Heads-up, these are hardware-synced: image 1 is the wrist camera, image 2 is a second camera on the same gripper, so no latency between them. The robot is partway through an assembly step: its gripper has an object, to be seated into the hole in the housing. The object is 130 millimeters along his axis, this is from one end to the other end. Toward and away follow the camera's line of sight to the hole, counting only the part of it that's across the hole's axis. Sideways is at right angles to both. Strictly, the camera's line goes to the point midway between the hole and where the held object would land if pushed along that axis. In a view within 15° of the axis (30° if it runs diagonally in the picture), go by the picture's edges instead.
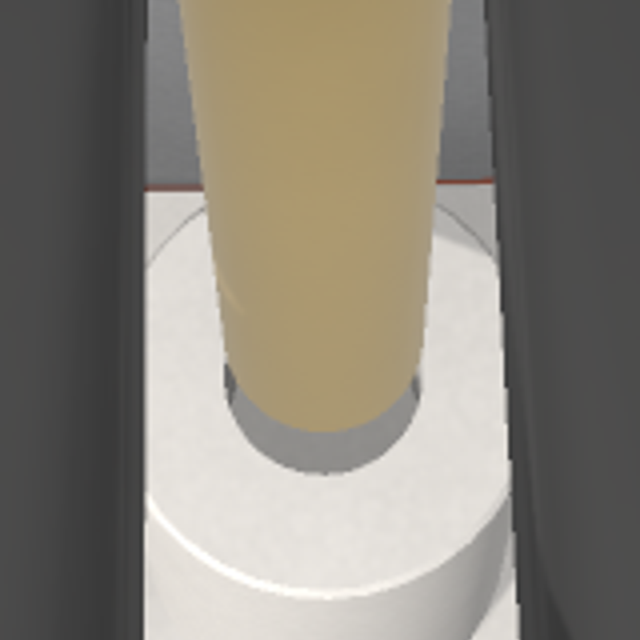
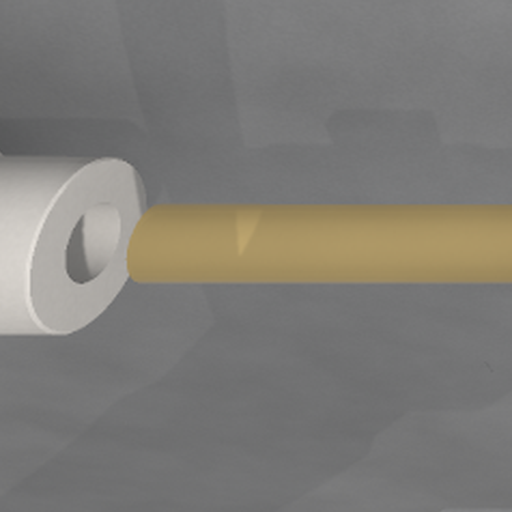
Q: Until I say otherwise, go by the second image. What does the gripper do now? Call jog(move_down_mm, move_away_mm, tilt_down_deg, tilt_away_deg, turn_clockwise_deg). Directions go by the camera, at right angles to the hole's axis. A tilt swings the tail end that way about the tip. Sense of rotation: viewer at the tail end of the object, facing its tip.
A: jog(0.0, -0.1, 0, 0, 0)
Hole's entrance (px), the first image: (323, 374)
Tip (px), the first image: (323, 330)
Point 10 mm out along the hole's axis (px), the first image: (322, 325)
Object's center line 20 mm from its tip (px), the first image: (320, 214)
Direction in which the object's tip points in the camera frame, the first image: [0.02, 0.50, 0.87]
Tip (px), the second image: (151, 242)
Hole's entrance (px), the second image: (94, 241)
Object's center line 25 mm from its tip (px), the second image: (311, 242)
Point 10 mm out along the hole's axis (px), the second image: (158, 242)
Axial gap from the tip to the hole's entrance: 8.9 mm
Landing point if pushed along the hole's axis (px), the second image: (94, 242)
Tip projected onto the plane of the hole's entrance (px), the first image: (324, 374)
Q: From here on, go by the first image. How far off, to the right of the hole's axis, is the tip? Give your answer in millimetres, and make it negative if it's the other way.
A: +0.1
